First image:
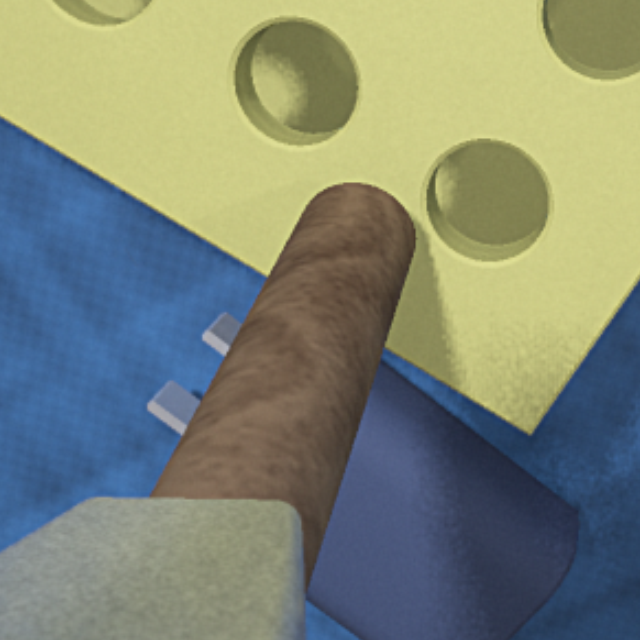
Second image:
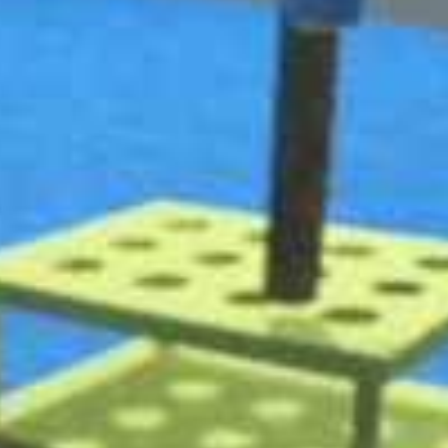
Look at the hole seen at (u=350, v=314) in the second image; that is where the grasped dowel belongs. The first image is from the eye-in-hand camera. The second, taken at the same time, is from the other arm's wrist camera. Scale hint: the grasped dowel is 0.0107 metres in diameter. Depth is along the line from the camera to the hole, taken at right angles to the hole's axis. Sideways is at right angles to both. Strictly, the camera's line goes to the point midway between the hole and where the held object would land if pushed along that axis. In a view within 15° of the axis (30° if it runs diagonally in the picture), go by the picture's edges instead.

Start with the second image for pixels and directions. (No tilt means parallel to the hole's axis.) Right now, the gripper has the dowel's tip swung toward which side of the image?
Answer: Left

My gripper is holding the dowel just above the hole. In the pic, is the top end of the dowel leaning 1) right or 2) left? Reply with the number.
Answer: 1

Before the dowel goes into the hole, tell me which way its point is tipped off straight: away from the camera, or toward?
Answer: Away

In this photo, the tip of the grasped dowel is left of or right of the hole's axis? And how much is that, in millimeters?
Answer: Left, 11.1 mm

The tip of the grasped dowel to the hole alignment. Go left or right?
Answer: Right
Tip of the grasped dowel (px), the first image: x=357, y=236
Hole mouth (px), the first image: x=486, y=204
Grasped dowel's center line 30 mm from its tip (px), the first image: x=275, y=430
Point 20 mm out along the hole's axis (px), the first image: x=453, y=276
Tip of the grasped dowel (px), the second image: x=290, y=294
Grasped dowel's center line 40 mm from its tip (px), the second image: x=306, y=81
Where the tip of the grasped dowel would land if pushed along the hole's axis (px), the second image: x=289, y=317
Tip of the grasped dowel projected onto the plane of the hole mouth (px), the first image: x=368, y=221

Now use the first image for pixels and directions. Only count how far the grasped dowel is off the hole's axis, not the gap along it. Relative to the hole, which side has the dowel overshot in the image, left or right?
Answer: Left

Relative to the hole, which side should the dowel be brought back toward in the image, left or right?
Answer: Right

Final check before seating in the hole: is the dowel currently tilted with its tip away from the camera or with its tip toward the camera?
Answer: It is tilted with its tip 6.2° toward the camera.

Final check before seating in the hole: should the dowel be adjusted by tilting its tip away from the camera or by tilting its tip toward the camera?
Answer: It should be adjusted by tilting its tip 6.2° away from the camera.

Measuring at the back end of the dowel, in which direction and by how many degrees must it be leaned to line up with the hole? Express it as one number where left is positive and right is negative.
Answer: +6.2°

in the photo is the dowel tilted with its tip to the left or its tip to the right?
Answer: left
